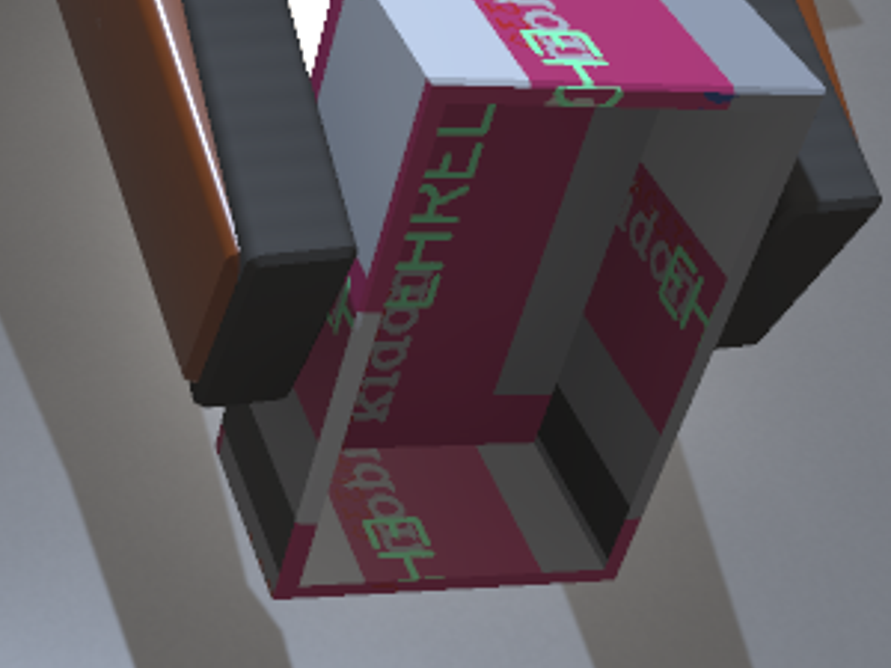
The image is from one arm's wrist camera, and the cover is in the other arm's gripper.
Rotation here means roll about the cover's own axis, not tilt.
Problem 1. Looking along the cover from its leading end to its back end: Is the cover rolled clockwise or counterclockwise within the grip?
clockwise
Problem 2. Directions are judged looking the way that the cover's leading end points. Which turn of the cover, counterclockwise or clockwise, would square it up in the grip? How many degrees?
clockwise, 6 degrees
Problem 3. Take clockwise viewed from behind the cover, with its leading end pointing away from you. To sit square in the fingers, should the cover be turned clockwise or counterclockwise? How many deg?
clockwise, 6 degrees
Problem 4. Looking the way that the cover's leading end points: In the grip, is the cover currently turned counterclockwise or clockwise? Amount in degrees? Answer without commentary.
counterclockwise, 6 degrees
